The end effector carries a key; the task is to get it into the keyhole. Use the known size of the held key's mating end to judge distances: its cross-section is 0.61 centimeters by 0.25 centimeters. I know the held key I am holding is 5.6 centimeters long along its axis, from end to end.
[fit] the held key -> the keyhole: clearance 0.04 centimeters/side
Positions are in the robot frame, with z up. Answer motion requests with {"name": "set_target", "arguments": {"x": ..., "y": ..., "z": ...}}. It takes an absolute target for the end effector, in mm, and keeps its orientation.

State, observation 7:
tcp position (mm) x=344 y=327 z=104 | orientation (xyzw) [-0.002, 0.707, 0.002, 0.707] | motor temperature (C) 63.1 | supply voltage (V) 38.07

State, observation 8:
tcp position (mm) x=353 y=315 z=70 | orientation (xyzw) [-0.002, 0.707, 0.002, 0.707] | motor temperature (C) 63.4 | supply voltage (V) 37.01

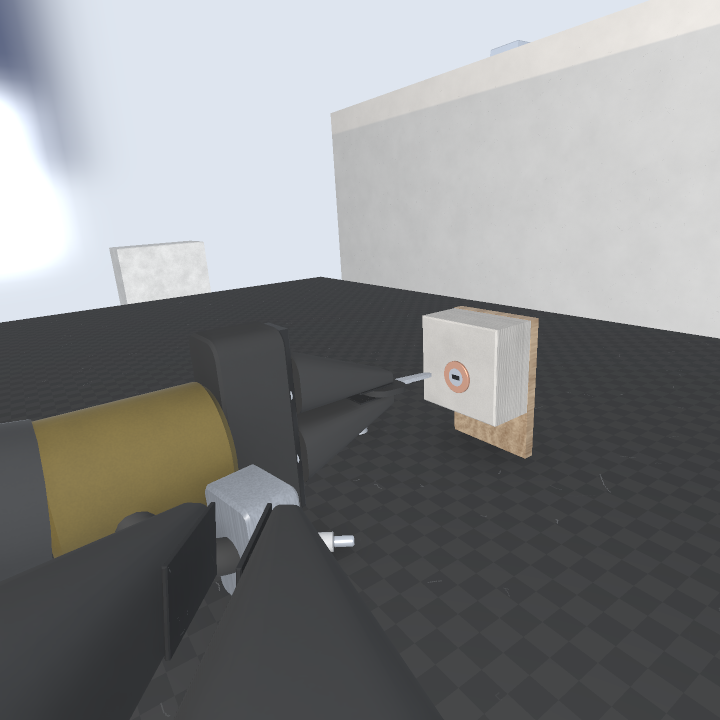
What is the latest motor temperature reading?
63.4 C
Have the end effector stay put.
{"name": "set_target", "arguments": {"x": 353, "y": 315, "z": 70}}
